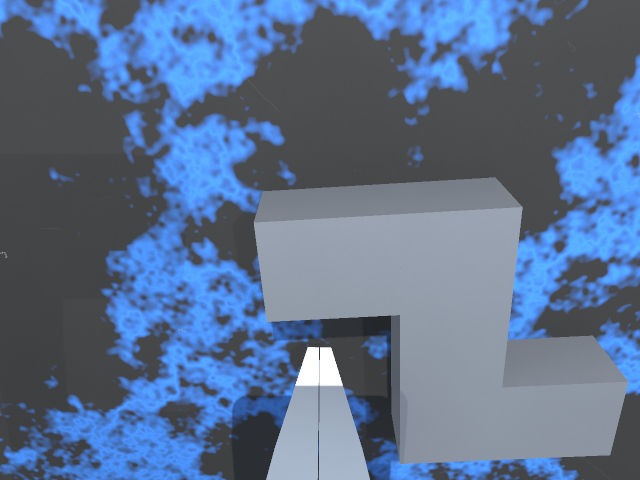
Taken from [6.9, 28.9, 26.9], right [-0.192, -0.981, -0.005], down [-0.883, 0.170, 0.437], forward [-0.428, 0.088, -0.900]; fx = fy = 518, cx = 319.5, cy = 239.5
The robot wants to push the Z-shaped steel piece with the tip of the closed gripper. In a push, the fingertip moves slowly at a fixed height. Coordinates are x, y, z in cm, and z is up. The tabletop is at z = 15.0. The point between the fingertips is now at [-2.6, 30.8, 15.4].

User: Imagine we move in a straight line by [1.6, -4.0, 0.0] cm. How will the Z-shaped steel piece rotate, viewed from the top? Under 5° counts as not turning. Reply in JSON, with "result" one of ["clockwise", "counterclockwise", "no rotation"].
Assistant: {"result": "no rotation"}

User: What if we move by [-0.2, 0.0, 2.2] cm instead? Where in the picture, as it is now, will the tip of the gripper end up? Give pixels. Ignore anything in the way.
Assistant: [319, 436]
